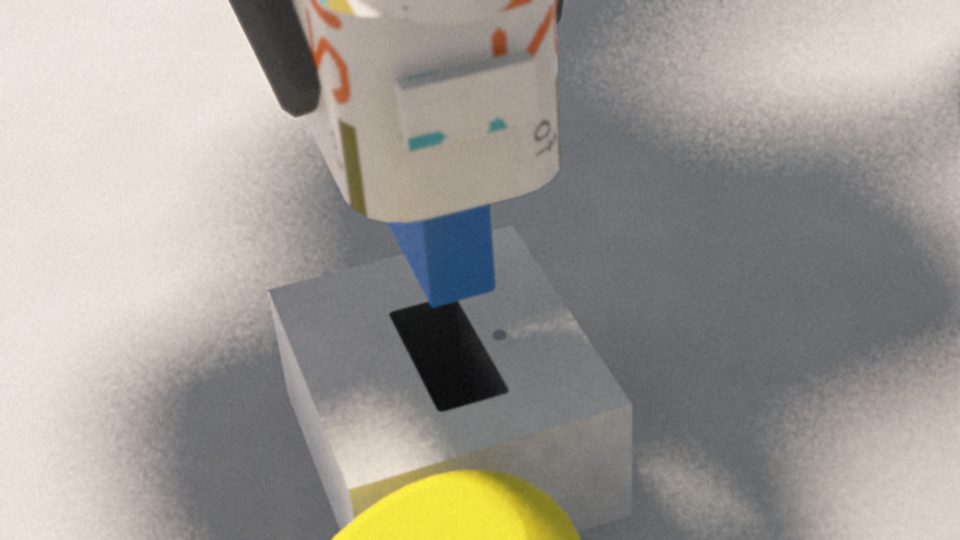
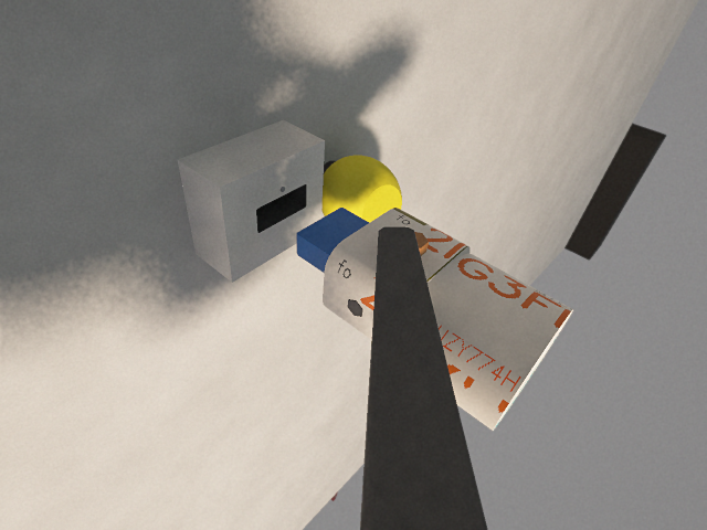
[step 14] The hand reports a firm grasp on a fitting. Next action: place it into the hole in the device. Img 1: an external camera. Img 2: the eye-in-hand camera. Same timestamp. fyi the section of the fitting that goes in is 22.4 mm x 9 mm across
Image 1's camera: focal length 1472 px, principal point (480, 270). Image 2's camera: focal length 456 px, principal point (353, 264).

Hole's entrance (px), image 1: (446, 350)
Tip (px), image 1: (437, 254)
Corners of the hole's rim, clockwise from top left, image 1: (387, 312), (454, 294), (510, 392), (438, 413)
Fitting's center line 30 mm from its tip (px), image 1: (418, 61)
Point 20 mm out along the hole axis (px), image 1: (435, 238)
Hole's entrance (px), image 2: (282, 208)
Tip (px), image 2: (318, 229)
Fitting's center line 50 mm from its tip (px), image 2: (440, 305)
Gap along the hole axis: 18 mm
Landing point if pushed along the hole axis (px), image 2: (283, 207)
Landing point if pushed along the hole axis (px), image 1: (447, 352)
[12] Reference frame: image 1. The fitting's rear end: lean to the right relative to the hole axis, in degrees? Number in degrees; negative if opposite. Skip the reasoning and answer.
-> 0
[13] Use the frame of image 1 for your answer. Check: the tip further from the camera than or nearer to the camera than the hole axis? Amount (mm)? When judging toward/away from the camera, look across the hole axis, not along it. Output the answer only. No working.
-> 0 mm
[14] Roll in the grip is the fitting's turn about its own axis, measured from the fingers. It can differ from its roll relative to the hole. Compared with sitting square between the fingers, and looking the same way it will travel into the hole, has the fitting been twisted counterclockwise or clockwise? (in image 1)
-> clockwise
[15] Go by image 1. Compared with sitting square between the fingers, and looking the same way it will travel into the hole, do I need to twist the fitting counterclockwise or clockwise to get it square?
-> counterclockwise
